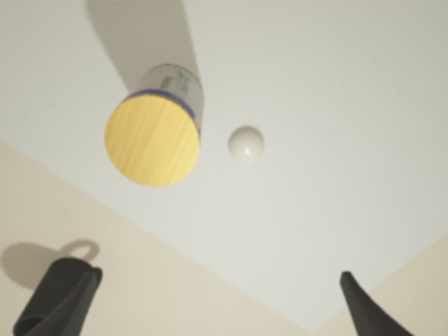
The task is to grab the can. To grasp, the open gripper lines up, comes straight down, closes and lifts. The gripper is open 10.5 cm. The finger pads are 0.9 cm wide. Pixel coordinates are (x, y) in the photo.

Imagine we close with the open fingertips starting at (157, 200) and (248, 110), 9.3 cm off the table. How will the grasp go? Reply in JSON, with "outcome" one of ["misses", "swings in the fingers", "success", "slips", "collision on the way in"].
{"outcome": "slips"}
